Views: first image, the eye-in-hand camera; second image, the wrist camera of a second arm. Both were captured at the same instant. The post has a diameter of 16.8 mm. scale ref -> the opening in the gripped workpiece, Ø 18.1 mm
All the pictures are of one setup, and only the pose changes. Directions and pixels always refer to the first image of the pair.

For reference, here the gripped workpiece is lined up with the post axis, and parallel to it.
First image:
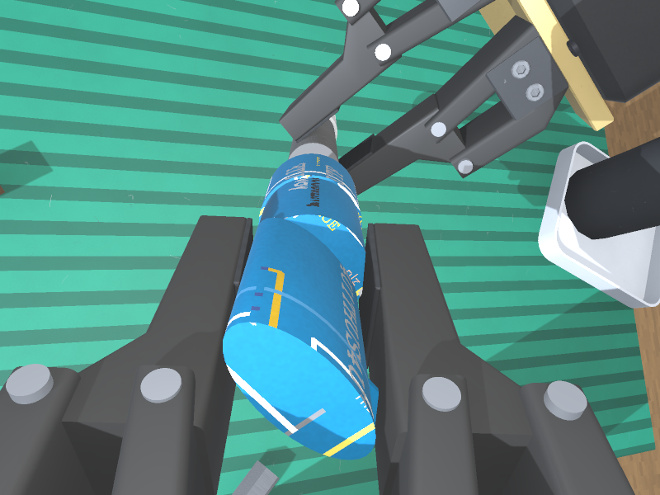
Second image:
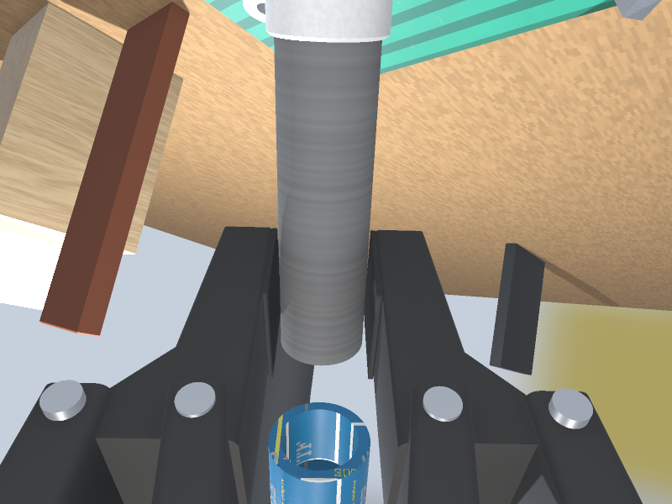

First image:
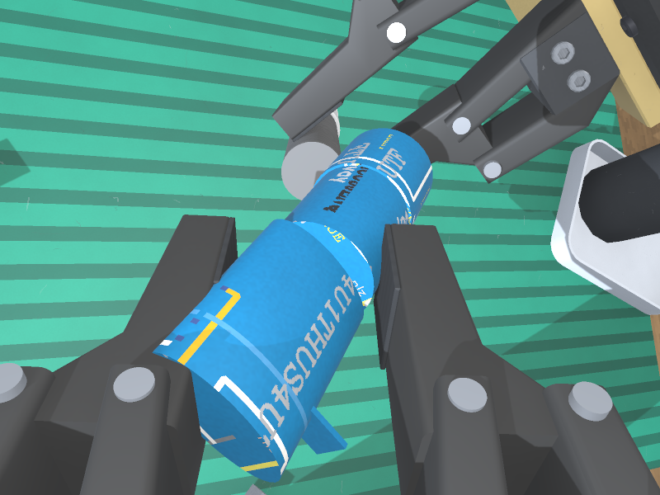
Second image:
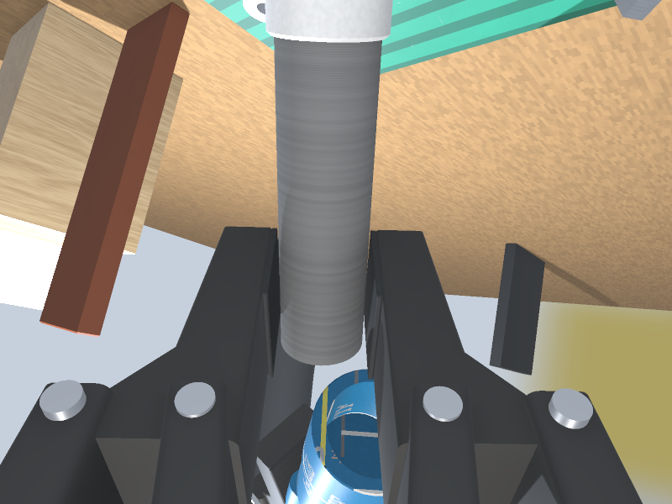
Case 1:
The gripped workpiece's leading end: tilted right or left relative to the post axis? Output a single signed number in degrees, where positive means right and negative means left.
+25
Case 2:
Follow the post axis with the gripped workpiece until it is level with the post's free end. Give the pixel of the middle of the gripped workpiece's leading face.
(383, 164)

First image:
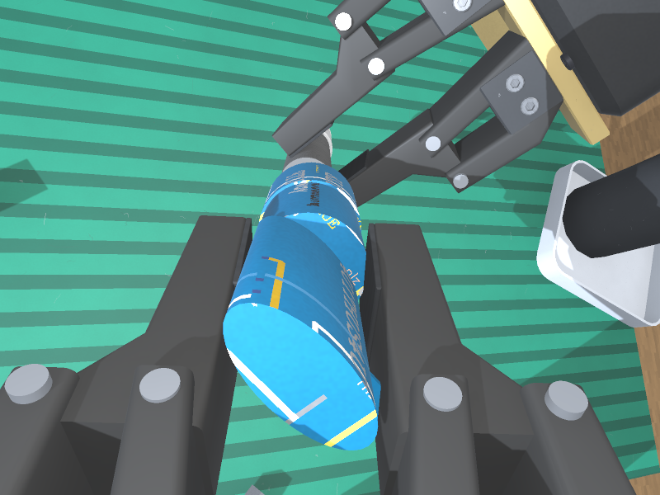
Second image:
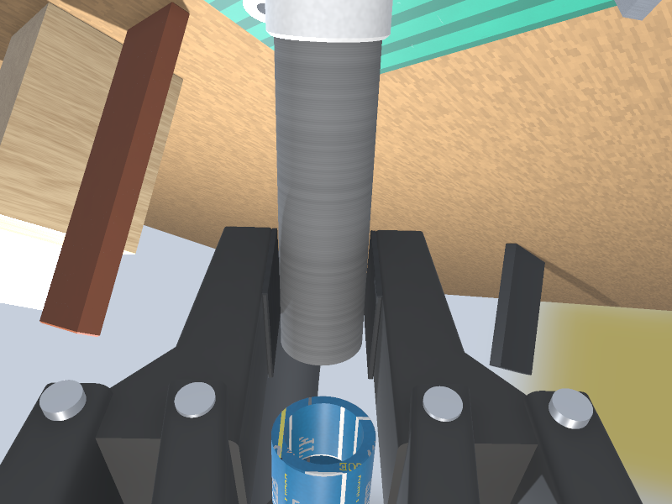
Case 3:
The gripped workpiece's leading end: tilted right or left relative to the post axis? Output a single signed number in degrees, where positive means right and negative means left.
0
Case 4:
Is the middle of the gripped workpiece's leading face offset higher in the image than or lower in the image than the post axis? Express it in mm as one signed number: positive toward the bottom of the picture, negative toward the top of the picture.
0
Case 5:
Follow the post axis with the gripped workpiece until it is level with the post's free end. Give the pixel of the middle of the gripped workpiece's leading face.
(312, 183)

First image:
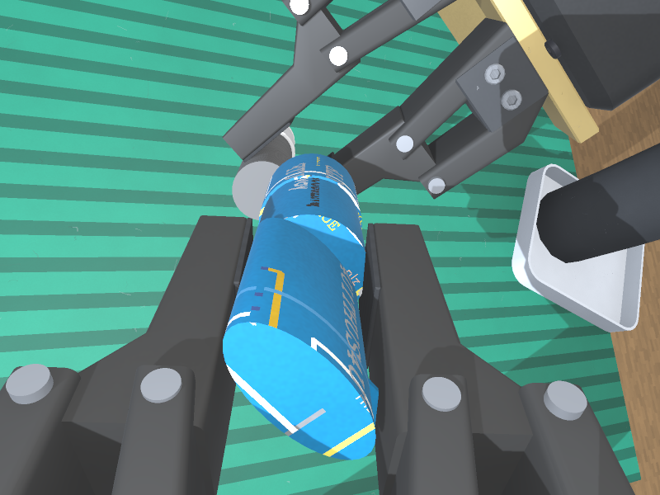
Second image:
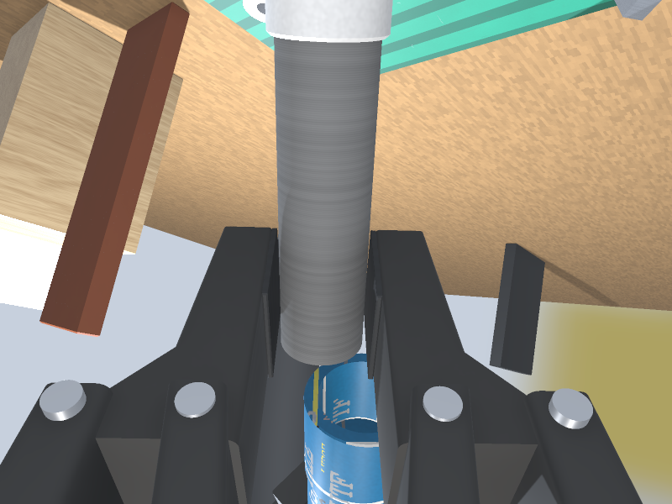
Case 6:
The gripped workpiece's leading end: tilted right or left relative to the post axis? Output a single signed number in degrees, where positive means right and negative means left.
+3
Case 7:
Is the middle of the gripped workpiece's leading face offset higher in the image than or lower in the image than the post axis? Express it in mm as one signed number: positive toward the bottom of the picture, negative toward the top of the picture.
0
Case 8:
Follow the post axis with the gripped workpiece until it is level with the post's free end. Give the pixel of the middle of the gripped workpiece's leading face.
(310, 191)
